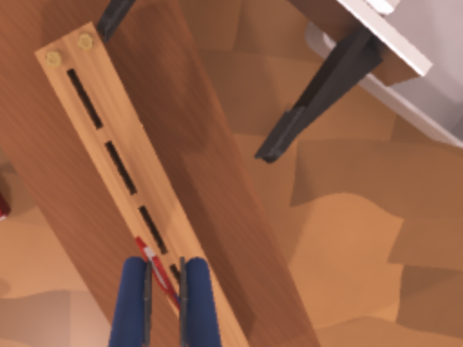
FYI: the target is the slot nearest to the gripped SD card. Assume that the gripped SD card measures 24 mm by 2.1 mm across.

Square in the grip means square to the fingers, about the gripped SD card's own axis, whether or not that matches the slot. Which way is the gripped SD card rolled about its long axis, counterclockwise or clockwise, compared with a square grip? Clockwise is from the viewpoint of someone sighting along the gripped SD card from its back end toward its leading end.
Counterclockwise
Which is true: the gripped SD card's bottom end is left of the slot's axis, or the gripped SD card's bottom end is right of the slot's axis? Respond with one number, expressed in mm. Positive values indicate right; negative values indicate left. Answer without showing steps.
-4.9
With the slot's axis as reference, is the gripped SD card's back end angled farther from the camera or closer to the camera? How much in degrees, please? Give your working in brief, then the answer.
Leading end at (148, 260)
30 mm back along its center line: (168, 284)
If it were straight, that would be at (154, 292)
The difference has a component of 3.5 px closer to the camera
At about 2.46 px/mm, that's 3.5 / 2.46 = 1.4 mm
Its back end leans asin(1.4 / 30) = 3° that way, so its leading end points farther from the camera
=> 3 degrees closer
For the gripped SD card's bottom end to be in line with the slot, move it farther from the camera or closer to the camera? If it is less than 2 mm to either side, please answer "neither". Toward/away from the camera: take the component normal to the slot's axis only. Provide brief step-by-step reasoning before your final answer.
Leading end at (148, 260), slot at (153, 230)
Gap along the axis ≈ 16.9 mm
Pushed straight in, it lands at (146, 246)
Its miss has a component of 13.9 px farther from the camera
Scale that way ≈ 2.08 px/mm
Offset = 13.9 / 2.08 = 6.7 mm
=> Closer
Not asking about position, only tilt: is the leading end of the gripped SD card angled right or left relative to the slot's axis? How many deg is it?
11 degrees left
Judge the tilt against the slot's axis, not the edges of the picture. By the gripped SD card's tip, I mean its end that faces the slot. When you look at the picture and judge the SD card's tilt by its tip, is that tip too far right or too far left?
The tip is too far left.
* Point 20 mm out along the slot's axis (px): (157, 246)
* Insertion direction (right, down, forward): [-0.08, -0.37, 0.92]
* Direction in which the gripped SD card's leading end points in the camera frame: [-0.25, -0.28, 0.93]
